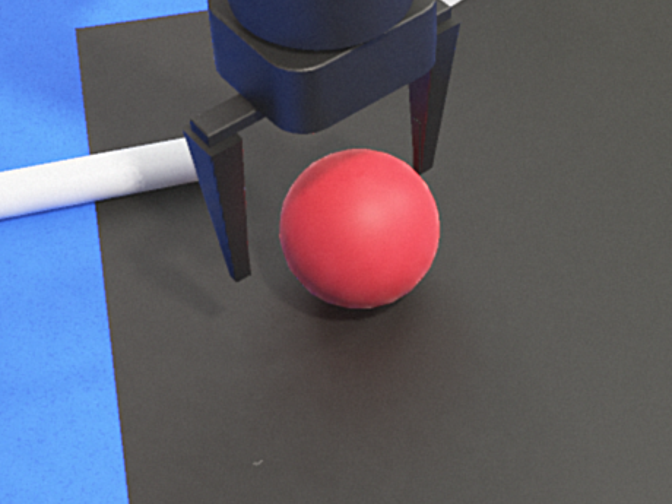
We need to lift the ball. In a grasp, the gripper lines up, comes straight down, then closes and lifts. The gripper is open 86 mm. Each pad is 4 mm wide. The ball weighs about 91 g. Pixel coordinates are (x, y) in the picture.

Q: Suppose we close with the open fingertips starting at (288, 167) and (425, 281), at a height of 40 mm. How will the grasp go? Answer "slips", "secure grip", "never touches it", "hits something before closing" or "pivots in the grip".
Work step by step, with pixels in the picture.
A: Way in: clear.
The fingers overlap it by 26 mm from their tips.
Width at the pads: 63 mm
Once gripped, the pads press on it about 10° from head-on.
Weight: about 91 g
Center of mass: (359, 229), 4 mm horizontally from the middle of where it's gripped
The pads can hold that.
Answer: secure grip
